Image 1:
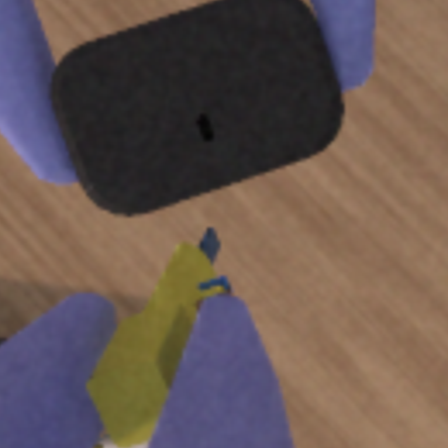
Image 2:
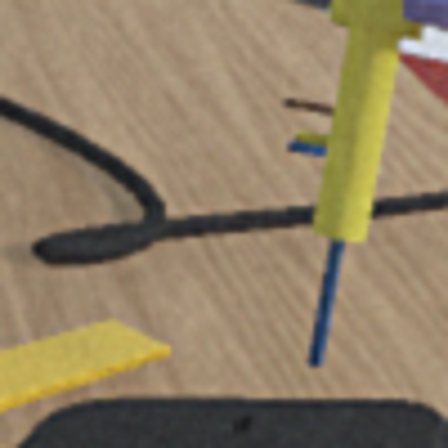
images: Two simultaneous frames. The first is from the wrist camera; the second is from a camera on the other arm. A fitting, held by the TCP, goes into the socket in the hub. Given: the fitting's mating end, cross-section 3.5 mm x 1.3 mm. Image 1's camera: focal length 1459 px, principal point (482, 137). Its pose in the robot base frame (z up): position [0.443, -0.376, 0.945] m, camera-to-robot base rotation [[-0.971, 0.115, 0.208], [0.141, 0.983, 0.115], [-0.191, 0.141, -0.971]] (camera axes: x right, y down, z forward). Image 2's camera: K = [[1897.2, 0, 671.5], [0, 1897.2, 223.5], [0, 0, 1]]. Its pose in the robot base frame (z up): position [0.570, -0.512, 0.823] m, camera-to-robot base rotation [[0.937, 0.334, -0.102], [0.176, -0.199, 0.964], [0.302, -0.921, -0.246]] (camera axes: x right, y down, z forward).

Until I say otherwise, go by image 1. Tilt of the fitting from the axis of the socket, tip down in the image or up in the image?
Up

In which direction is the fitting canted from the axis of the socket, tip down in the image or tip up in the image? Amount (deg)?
Up, 16°

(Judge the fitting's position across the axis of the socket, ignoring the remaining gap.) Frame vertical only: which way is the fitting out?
Toward the bottom

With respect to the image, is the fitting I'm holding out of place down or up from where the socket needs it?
down

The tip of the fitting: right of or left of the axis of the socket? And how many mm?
Right, 1.0 mm

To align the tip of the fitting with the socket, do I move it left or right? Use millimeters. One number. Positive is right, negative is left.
-1.0

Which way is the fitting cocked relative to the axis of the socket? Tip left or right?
Right

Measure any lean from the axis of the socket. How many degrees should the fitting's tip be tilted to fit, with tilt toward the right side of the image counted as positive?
-6°

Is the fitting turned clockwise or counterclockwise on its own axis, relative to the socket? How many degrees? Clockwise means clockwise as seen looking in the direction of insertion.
Can't tell exactly from this view: somewhere between 16° clockwise and 16° counterclockwise. A closer look or another angle would help.

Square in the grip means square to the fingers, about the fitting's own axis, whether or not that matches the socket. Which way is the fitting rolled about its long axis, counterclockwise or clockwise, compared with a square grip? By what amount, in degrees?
Unclear from this view: somewhere between 5° counterclockwise and 37° counterclockwise. I'd look again from closer, or from another side.

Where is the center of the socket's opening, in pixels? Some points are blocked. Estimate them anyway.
(205, 127)

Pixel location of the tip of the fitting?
(213, 237)

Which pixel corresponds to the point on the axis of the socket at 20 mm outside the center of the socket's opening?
(190, 135)

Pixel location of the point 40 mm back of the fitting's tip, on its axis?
(150, 372)

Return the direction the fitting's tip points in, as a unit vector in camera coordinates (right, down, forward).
[0.01, -0.32, 0.95]

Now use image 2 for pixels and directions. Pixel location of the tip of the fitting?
(314, 365)

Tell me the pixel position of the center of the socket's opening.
(240, 425)

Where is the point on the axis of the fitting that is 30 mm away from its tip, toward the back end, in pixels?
(371, 58)

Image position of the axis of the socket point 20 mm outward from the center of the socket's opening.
(228, 206)

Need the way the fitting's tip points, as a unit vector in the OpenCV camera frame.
[-0.18, 0.98, 0.02]

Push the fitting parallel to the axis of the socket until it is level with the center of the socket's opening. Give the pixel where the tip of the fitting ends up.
(315, 370)

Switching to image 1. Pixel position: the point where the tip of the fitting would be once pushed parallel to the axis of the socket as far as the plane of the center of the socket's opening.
(214, 237)

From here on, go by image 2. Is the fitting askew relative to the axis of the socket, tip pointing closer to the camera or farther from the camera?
Closer

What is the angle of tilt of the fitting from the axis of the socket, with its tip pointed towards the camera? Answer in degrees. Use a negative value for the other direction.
11
